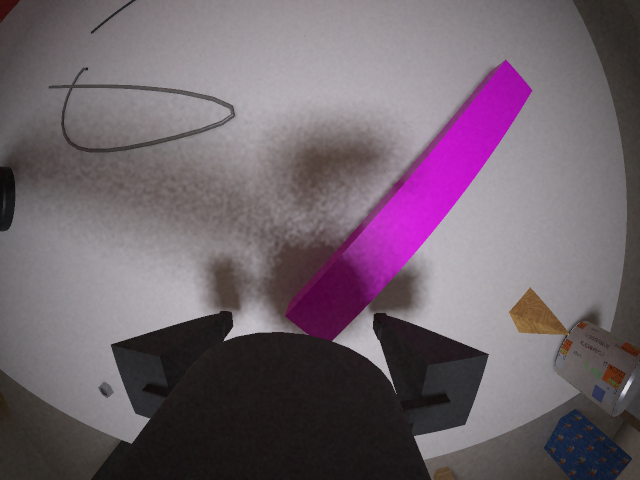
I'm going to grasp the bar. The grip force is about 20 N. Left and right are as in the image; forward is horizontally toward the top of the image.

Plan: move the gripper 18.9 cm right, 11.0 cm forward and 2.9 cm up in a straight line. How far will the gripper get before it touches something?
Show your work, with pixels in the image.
Path of the gripper's tip: [301, 322] to [568, 164]
Height above the table: 2.1 cm to 5.0 cm
Nothing is in the way.
Answer: All the way
